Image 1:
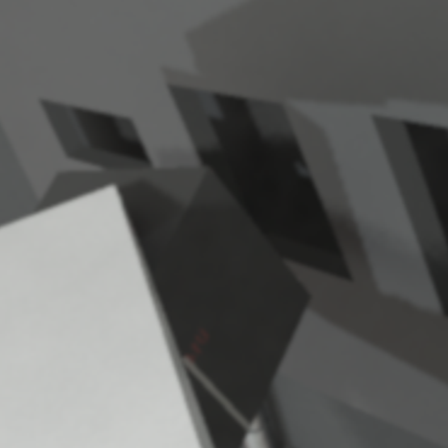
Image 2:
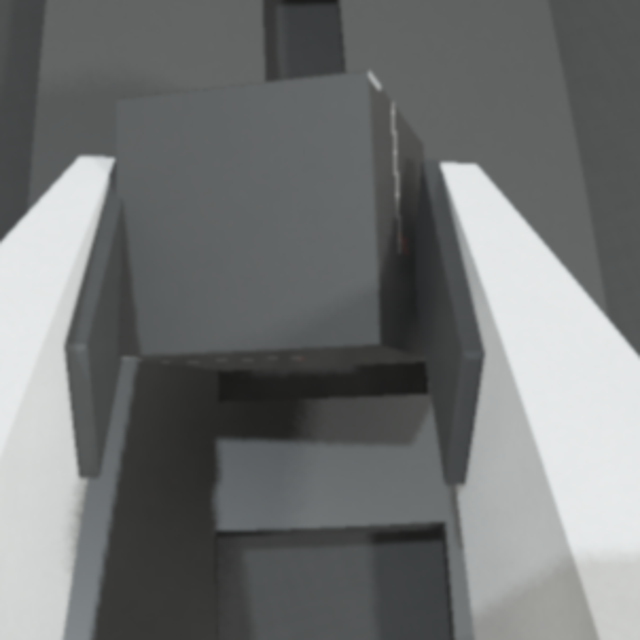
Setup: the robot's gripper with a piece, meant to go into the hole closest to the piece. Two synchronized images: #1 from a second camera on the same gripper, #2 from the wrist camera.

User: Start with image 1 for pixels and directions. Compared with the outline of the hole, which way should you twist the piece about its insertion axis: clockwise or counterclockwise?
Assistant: Twist it counterclockwise.

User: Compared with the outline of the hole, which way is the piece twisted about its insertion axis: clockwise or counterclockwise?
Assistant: It's twisted clockwise.

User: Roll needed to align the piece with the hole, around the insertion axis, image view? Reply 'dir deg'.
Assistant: ccw 3

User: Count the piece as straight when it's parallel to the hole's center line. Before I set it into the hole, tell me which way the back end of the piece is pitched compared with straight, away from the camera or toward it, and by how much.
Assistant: Toward the camera by 7°

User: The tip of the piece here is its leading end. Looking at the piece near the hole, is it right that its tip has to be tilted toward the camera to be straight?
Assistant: Yes

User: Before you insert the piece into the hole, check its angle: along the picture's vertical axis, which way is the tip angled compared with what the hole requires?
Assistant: Up

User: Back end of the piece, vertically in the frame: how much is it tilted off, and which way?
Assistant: 24°, down
